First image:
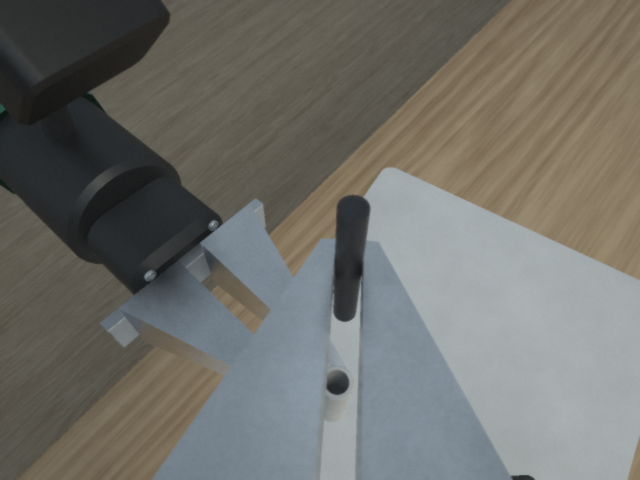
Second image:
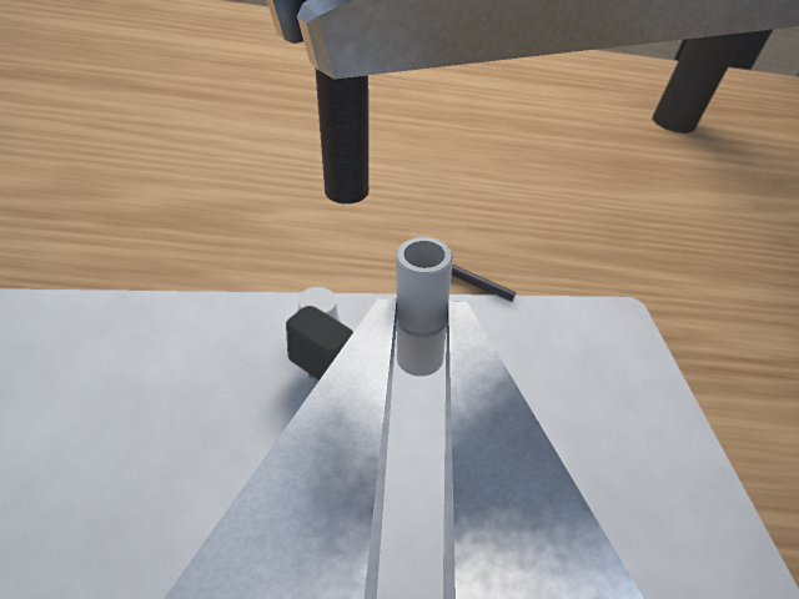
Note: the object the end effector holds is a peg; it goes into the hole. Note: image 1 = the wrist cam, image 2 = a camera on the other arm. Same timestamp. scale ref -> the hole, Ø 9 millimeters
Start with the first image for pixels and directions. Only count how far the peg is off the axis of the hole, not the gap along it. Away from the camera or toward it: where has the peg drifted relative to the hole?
Away from it
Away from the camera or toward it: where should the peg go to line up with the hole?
Toward it
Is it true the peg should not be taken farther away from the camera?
Yes
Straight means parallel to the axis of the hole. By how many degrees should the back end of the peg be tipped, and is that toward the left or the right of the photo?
2°, toward the right.
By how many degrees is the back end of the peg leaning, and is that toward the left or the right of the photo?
2°, toward the left.
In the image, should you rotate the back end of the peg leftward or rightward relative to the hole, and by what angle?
Rightward, 2°
